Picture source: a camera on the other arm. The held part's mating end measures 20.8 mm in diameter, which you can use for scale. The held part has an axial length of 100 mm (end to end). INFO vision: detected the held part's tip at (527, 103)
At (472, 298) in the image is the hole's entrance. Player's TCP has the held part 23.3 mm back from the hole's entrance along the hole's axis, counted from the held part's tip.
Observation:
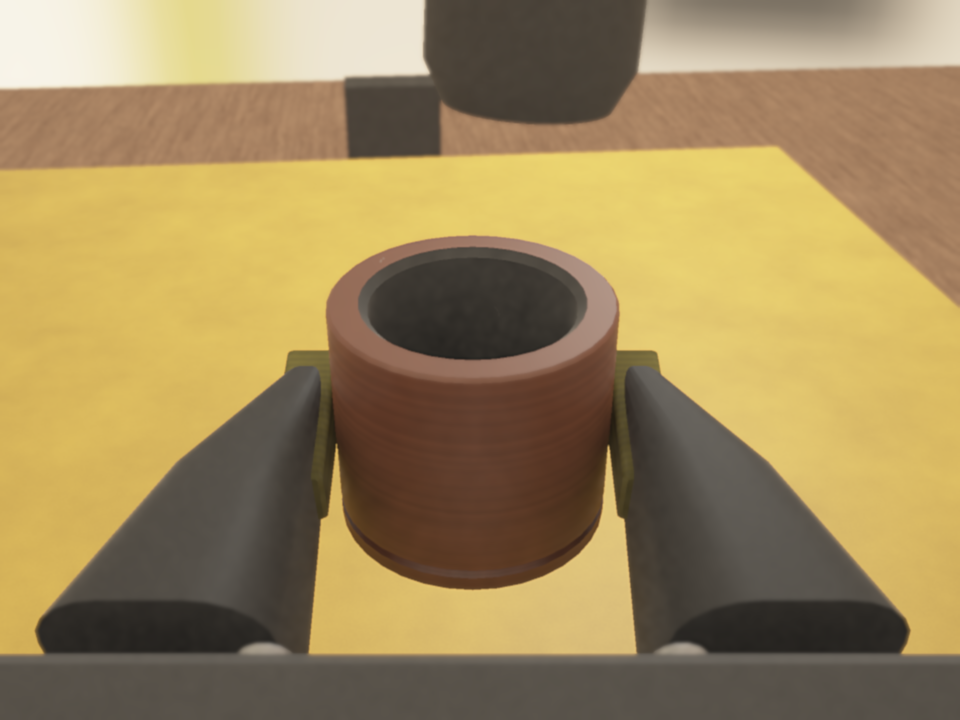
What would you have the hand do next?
Swing the held part's tail end 3° left and 6° to the near side, pivoting on its tip. Move the held part 5 mm left and 2 mm to the far side. Then guide it straight in.
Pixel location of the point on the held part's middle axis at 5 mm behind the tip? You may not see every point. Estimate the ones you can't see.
(531, 51)
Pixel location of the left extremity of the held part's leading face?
(441, 98)
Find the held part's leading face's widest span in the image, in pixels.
171
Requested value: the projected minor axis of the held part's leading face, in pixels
39
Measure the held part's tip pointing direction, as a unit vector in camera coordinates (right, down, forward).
[-0.05, 0.89, 0.45]
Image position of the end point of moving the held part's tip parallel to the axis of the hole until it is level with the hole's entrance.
(521, 309)
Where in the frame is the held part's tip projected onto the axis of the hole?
(472, 95)
